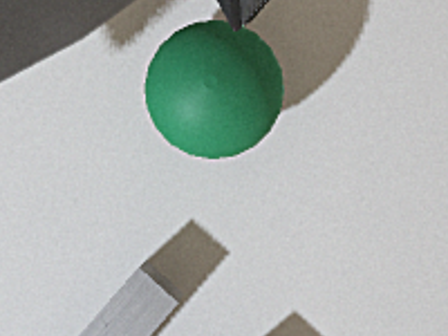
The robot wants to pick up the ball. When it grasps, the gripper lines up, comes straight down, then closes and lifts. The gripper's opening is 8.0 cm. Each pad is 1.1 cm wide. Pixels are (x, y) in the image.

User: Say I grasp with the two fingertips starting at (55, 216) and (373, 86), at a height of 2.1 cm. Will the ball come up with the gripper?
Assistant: No
